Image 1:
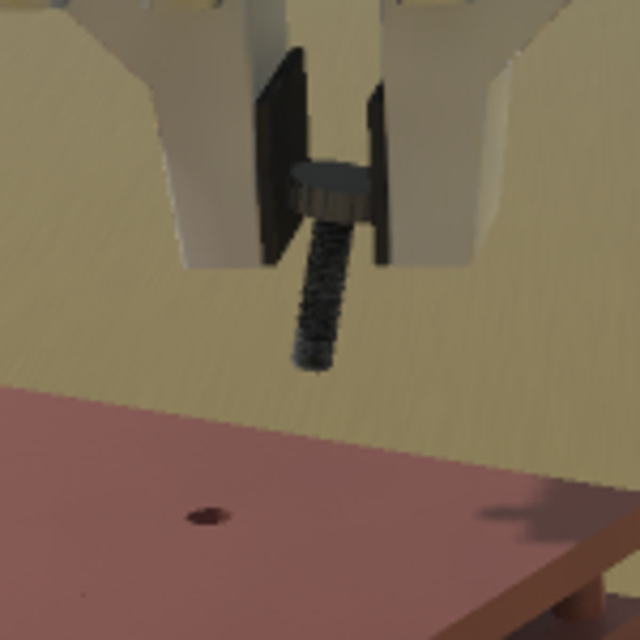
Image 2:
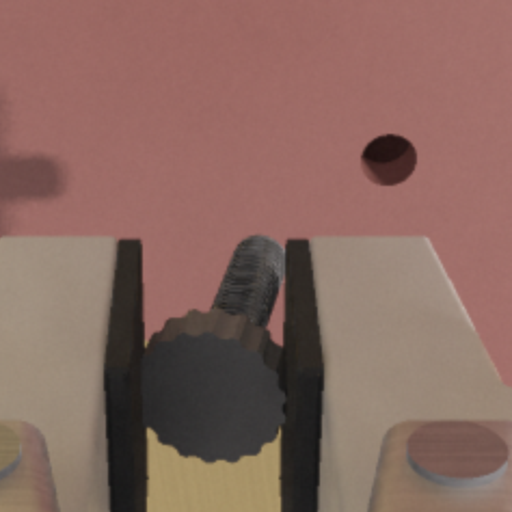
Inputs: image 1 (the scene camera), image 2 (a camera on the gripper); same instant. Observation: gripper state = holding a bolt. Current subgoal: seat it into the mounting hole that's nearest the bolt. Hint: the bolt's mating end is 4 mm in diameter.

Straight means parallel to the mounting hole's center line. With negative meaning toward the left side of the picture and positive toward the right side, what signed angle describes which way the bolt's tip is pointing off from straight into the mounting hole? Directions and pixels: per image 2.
+11.4°
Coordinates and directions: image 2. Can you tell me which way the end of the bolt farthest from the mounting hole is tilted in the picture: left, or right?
Left
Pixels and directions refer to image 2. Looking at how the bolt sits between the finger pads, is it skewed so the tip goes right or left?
right
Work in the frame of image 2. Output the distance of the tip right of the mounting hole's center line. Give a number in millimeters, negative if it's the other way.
-10.4
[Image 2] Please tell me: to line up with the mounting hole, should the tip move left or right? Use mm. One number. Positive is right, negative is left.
10.4
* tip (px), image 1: [311, 365]
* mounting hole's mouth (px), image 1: [209, 516]
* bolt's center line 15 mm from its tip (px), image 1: [335, 211]
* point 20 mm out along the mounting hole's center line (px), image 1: [196, 314]
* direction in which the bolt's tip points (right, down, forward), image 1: [-0.12, 0.87, 0.48]
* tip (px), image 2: [261, 258]
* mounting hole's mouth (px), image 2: [388, 160]
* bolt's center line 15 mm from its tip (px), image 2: [219, 371]
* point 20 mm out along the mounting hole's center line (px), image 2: [417, 285]
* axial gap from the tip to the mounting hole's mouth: 14.8 mm
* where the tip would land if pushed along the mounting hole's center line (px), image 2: [256, 169]
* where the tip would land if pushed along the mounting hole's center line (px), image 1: [318, 514]
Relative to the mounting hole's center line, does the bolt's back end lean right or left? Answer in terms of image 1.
right
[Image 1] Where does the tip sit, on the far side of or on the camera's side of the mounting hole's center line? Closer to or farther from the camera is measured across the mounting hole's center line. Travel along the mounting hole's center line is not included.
camera's side
